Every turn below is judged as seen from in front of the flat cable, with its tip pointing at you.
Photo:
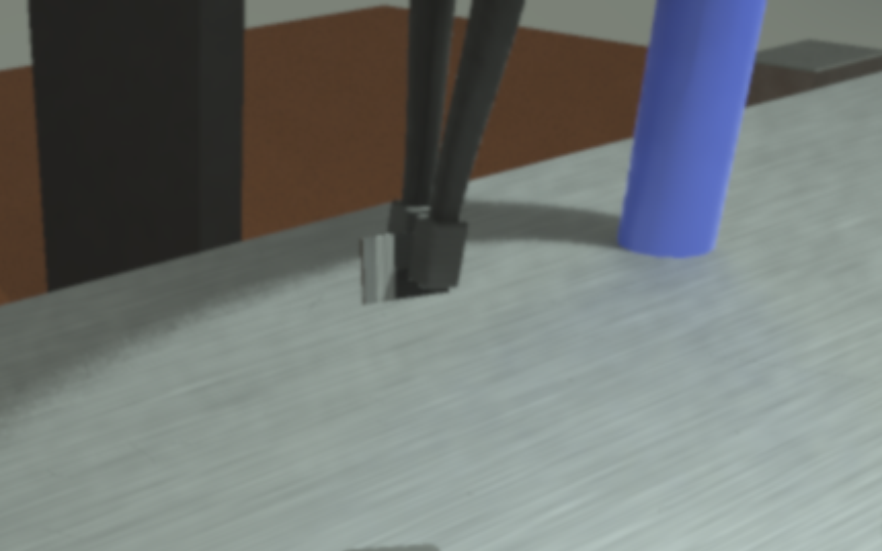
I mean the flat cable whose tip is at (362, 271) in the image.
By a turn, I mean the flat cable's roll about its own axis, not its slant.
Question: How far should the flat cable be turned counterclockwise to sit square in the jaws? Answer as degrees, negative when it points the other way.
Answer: -15
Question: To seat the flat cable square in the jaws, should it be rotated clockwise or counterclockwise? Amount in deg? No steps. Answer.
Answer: Clockwise, 15 degrees
